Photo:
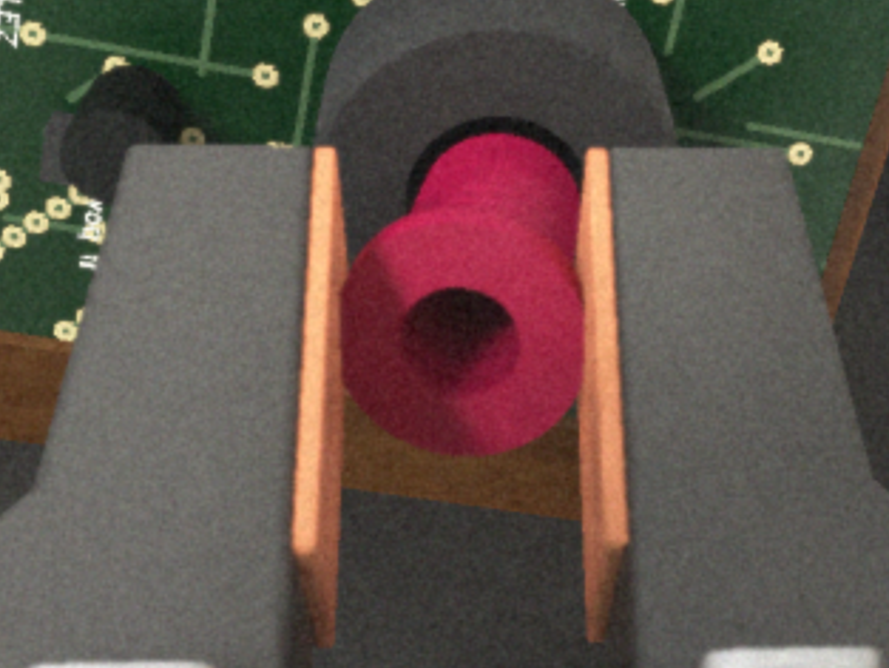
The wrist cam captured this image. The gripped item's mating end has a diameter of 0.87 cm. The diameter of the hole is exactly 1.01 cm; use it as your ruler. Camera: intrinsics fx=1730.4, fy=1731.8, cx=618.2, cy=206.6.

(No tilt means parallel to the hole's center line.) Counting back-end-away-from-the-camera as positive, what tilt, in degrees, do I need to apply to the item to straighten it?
4 degrees
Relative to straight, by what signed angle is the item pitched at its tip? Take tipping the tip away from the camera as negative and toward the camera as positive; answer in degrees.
-4°
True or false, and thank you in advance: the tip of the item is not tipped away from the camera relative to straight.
False
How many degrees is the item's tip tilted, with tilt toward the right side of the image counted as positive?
7°
